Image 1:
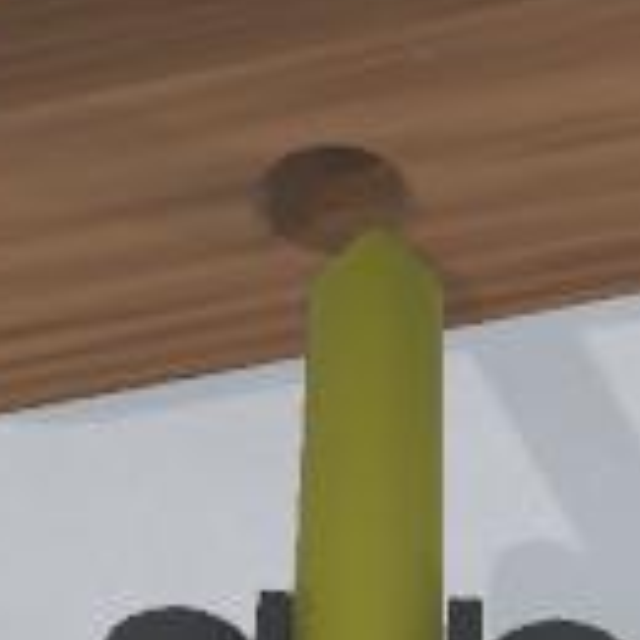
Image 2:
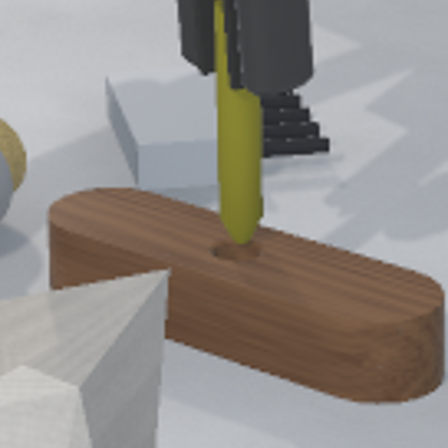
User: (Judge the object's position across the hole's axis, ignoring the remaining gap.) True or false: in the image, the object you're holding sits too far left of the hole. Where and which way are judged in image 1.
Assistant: False

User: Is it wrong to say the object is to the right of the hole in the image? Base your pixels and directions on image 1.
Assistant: No

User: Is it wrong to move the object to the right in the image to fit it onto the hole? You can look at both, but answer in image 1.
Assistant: Yes

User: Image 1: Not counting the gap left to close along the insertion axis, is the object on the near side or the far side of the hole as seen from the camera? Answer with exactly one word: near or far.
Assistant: far

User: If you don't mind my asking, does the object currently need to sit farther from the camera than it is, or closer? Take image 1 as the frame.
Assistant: closer

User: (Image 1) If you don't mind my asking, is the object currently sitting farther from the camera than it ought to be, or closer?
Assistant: farther
